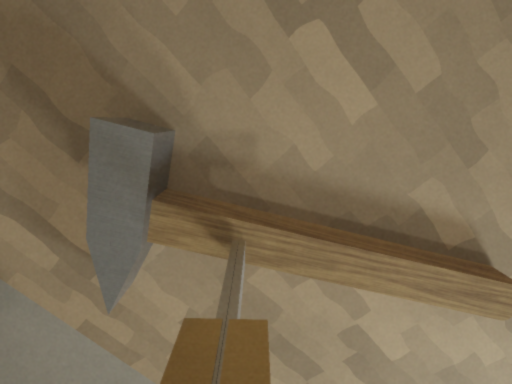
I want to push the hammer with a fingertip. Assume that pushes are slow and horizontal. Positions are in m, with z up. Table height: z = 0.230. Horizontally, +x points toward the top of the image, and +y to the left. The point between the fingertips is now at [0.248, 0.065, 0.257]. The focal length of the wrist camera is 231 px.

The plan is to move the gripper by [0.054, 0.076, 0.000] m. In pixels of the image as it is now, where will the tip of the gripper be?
[96, 162]

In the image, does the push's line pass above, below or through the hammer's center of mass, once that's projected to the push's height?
Above it

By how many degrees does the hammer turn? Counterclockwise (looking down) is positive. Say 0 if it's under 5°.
19

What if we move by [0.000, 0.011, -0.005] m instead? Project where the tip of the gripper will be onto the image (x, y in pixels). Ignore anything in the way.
[222, 245]

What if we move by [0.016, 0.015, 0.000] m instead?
[212, 226]
